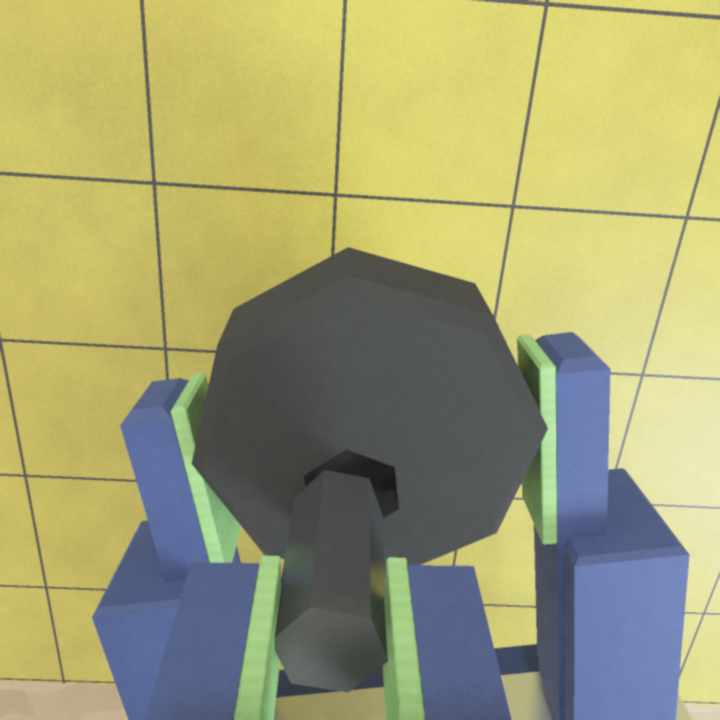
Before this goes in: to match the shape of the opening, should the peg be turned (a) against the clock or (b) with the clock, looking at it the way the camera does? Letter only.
b

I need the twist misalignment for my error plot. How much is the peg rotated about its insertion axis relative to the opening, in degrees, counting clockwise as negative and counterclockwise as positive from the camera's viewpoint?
12°

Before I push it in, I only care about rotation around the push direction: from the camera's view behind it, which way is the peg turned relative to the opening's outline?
Counterclockwise

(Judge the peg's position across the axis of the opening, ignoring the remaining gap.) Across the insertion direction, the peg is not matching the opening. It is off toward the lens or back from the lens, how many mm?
Back from the lens, 2.2 mm.

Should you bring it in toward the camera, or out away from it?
In toward the camera

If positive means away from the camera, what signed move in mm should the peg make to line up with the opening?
-2.2 mm

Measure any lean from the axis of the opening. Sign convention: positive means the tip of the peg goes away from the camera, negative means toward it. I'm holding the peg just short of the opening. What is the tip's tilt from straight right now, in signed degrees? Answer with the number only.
3

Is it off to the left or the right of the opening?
left

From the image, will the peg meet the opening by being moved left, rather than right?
No

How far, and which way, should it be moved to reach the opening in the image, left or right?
2.1 mm right
